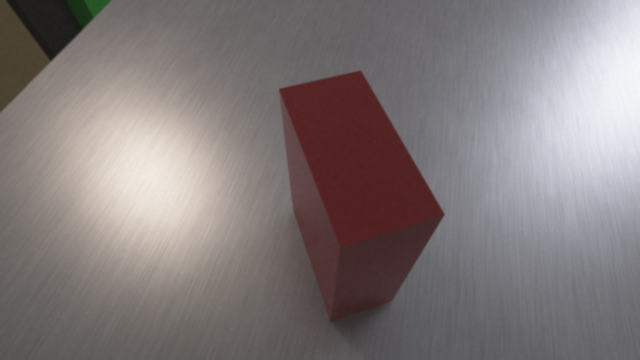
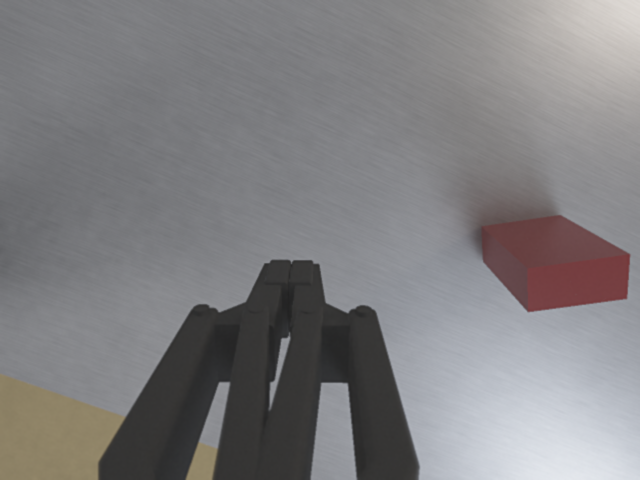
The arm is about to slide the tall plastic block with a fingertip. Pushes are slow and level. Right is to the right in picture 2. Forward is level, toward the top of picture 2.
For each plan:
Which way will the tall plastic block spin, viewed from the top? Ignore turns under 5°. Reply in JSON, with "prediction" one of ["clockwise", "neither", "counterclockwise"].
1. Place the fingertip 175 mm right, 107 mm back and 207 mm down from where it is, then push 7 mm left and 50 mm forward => {"prediction": "clockwise"}
